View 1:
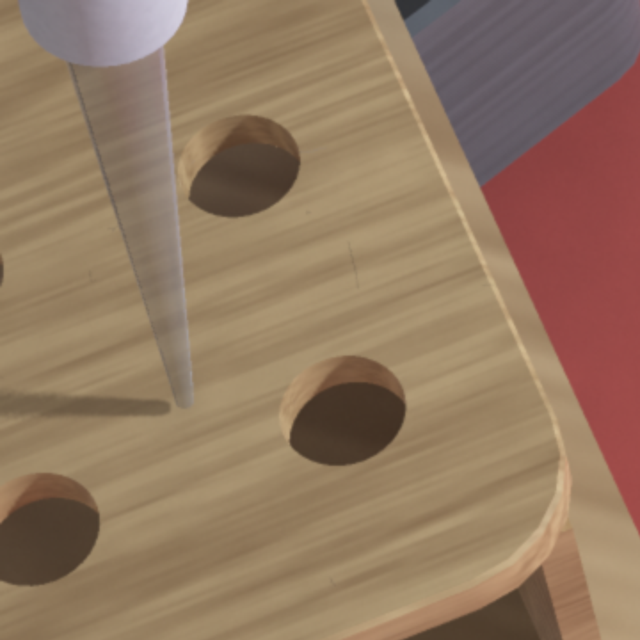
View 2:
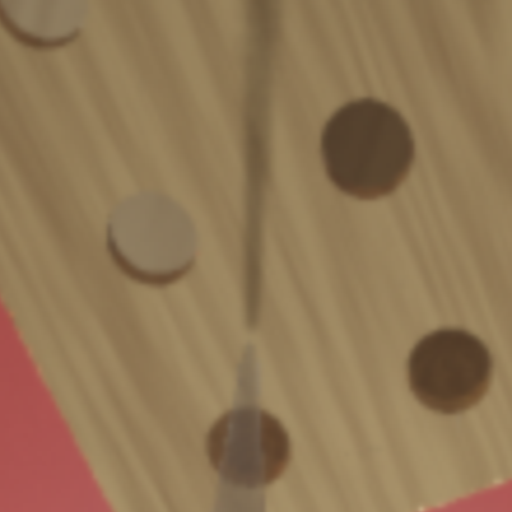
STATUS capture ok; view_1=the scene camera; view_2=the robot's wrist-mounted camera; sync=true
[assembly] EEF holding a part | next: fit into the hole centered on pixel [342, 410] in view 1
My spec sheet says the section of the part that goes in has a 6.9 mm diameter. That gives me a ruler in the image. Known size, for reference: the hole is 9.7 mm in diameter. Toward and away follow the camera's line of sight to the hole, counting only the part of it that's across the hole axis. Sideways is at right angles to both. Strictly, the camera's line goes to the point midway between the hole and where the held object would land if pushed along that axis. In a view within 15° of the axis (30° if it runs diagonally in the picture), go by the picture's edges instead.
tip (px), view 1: x=184, y=401
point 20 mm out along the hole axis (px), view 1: x=291, y=267
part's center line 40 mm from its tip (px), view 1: x=120, y=81
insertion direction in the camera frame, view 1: [0.04, 0.44, 0.90]
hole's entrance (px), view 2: x=248, y=447
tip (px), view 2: x=250, y=348
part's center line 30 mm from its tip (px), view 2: x=239, y=501
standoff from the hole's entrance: 1.1 mm
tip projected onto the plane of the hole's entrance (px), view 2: x=250, y=344
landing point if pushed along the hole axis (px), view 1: x=188, y=408
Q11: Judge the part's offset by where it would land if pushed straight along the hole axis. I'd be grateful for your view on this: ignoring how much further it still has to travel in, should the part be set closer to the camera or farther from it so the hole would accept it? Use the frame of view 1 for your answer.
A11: closer
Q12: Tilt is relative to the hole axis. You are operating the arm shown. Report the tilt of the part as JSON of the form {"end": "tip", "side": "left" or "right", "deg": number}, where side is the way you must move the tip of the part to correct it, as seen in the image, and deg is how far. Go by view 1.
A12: {"end": "tip", "side": "right", "deg": 6}
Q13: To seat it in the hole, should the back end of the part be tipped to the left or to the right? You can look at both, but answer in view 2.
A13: left
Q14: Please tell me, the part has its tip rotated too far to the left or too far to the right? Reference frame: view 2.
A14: Too far to the left.
